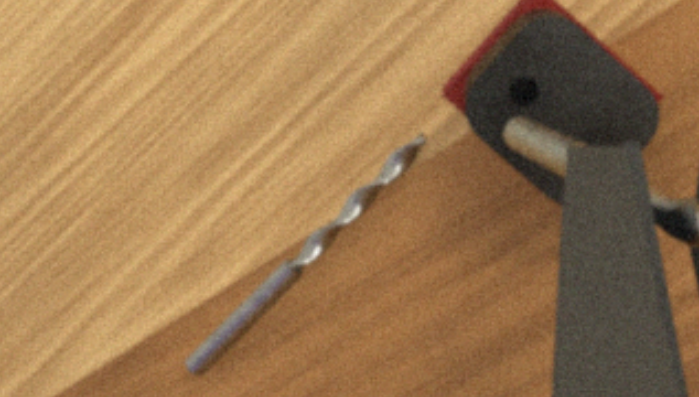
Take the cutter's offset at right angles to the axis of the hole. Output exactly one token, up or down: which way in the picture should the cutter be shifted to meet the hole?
up

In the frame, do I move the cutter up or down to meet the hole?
up

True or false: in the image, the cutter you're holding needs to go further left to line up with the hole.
False

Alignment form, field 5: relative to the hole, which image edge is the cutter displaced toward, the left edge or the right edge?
Left edge

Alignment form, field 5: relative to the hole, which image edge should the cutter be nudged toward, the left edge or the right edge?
Right edge

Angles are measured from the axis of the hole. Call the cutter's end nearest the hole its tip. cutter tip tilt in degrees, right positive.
-17

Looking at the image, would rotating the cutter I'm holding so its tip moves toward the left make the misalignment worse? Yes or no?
Yes
